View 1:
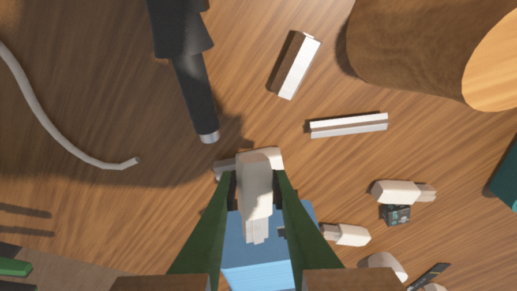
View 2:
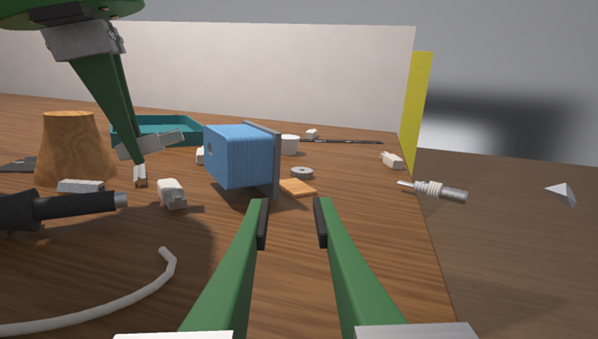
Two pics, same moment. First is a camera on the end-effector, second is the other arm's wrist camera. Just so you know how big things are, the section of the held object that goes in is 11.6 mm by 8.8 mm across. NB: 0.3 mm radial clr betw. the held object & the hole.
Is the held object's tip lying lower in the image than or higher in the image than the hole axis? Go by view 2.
Higher
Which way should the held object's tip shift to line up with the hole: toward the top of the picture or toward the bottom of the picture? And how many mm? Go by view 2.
12 mm down
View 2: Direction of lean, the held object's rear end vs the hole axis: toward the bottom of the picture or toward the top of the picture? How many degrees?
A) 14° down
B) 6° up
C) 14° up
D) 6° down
A
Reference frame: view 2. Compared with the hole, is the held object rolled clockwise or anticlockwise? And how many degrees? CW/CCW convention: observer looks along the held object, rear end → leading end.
19° anticlockwise
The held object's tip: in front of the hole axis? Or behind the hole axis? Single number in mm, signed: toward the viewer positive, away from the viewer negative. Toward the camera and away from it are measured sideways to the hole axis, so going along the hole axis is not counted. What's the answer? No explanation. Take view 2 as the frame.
+20
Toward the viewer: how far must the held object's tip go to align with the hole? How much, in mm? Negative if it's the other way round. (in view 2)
-20
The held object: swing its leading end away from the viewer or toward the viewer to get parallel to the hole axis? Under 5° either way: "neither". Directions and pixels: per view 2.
Away
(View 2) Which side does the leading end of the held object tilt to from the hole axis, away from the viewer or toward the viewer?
Toward
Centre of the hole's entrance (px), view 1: [287, 230]
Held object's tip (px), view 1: [255, 236]
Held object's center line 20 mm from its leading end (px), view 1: [254, 202]
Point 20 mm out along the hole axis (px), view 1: [283, 210]
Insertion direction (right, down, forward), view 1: [0.18, 0.79, 0.58]
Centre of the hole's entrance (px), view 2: [209, 149]
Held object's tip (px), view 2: [182, 135]
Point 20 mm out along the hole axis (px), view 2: [184, 151]
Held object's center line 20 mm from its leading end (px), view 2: [154, 143]
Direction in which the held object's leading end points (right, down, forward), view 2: [0.91, -0.32, 0.27]
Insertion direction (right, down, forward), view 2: [0.85, -0.09, 0.52]
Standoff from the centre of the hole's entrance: 24 mm
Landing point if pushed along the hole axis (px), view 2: [215, 134]
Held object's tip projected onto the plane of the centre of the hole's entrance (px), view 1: [263, 260]
